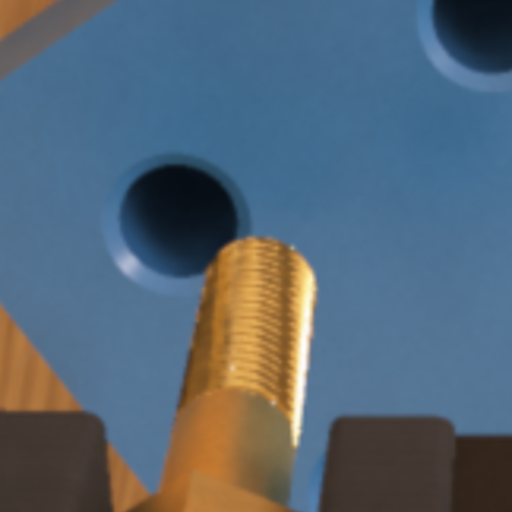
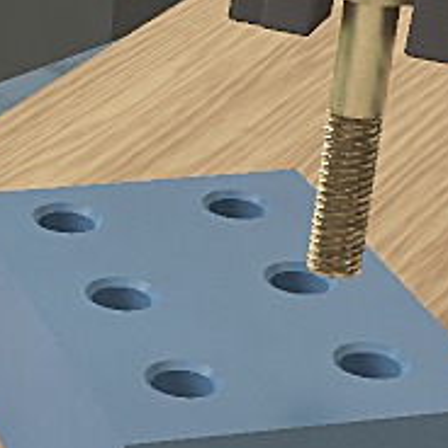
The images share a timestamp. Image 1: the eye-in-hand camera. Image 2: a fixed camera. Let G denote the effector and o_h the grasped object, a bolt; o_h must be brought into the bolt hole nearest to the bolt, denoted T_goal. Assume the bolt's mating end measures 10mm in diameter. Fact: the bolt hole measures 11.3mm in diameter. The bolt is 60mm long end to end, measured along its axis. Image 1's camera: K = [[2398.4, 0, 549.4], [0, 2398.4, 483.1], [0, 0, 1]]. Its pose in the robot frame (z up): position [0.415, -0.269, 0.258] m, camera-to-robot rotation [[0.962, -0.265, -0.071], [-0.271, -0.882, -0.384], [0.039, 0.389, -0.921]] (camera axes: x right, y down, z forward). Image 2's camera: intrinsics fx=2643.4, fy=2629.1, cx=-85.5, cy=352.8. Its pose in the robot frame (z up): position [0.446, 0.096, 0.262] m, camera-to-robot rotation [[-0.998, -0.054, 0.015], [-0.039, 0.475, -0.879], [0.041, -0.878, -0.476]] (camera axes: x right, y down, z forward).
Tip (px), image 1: [260, 285]
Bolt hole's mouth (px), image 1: [177, 225]
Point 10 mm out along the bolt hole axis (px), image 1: [165, 257]
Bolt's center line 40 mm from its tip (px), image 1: [222, 505]
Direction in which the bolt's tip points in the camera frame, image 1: [-0.04, -0.48, 0.88]
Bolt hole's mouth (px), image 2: [371, 360]
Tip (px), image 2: [332, 269]
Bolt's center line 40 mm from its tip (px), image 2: [364, 54]
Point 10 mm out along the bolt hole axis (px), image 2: [378, 311]
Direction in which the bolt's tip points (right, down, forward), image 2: [-0.08, 0.92, 0.39]
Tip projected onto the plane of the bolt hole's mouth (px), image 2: [322, 349]
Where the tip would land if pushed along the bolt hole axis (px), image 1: [273, 232]
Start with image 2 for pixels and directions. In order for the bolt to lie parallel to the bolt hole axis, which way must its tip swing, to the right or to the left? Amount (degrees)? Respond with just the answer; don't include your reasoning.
Right, 1 degree
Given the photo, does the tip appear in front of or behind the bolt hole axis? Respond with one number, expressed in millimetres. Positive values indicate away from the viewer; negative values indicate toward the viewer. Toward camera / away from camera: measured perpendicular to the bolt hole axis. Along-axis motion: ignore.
1.7
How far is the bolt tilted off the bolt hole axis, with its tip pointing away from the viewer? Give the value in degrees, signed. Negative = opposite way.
-6
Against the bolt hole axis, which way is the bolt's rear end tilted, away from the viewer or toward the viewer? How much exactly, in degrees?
Away, 6 degrees
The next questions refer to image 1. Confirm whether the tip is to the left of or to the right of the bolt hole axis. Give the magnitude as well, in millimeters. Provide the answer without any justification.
Right, 8.8 mm
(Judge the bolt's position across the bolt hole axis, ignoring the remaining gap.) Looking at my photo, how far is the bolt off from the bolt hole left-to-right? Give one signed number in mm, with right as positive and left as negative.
+8.8 mm
